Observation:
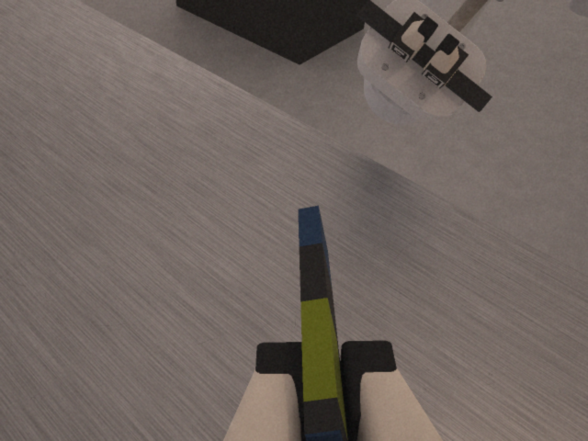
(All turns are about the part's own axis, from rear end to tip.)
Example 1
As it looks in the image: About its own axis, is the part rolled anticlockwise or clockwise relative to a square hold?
Anticlockwise

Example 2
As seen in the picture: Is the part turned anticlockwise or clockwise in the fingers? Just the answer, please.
Anticlockwise

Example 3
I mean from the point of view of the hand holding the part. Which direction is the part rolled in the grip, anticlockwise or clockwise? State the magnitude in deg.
Anticlockwise, 10.8°

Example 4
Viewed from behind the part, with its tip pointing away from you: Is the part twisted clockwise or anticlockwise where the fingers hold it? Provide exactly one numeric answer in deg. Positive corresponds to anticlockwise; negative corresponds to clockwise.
10.8
